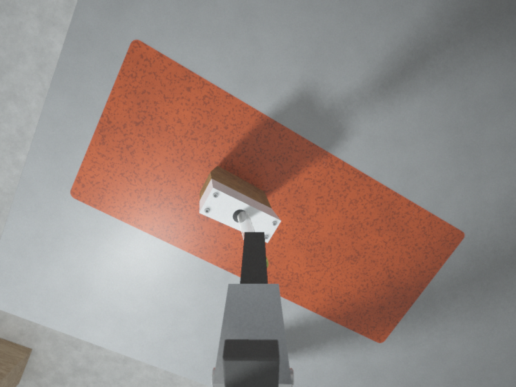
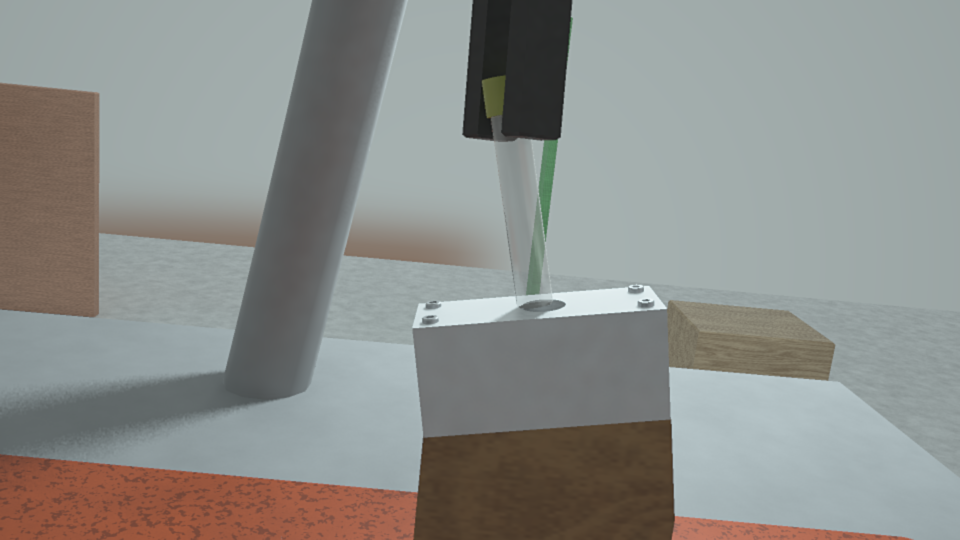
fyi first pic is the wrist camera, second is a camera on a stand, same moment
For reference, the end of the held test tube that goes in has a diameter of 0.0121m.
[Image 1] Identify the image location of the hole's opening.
(239, 216)
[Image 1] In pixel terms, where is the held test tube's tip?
(243, 216)
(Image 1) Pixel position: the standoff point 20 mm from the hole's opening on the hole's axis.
(243, 224)
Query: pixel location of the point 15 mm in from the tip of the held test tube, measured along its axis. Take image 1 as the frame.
(245, 223)
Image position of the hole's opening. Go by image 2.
(543, 305)
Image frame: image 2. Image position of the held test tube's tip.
(535, 305)
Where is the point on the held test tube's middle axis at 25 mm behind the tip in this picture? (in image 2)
(524, 230)
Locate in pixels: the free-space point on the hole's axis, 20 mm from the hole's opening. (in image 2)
(539, 246)
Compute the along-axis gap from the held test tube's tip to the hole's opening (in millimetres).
0.8
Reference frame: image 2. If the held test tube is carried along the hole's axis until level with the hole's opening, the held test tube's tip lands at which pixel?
(535, 307)
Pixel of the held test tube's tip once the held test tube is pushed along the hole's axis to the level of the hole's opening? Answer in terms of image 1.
(243, 215)
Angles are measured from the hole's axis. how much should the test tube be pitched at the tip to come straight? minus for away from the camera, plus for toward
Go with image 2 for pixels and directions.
-6°
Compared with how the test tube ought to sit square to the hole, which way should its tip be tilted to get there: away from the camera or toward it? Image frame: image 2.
Away from the camera
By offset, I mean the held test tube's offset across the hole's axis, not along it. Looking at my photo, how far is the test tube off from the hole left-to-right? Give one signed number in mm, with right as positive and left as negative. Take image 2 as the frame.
-2.8 mm
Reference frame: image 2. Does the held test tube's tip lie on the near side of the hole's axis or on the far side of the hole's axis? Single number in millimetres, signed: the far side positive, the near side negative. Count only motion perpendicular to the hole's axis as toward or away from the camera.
-1.8
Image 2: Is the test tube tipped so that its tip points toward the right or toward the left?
Its tip points toward the right.
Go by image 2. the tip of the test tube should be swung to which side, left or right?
left
